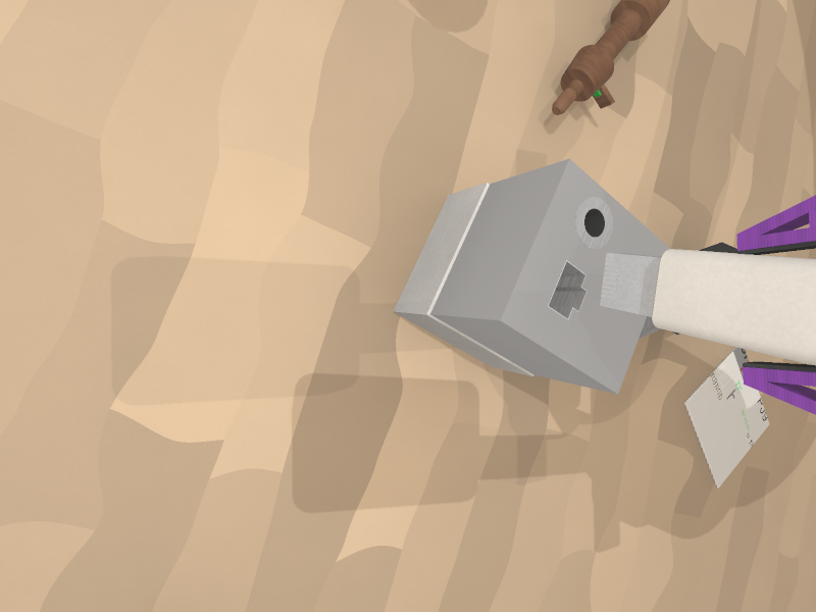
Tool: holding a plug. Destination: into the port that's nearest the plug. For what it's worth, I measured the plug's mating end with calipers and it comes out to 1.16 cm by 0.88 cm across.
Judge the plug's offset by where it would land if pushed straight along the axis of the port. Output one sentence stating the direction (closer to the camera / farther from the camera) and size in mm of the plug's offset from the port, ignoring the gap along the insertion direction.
The plug is 1 mm farther from the camera.

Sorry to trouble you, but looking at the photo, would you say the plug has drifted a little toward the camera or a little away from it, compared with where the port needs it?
away

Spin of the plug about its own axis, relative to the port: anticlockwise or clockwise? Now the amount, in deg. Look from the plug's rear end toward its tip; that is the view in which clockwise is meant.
28 degrees anticlockwise

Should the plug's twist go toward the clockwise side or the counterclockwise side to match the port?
clockwise

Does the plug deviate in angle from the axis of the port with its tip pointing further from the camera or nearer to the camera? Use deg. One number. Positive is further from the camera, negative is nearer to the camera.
+3

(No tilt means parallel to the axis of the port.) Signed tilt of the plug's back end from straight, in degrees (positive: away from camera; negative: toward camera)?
-3°
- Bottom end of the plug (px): (613, 279)
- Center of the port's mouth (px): (567, 290)

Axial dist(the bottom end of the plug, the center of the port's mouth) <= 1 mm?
No
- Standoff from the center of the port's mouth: 13 mm
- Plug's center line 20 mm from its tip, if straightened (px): (703, 277)
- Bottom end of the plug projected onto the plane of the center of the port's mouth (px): (570, 280)
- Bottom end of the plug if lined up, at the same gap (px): (610, 290)
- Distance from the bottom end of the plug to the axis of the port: 3 mm
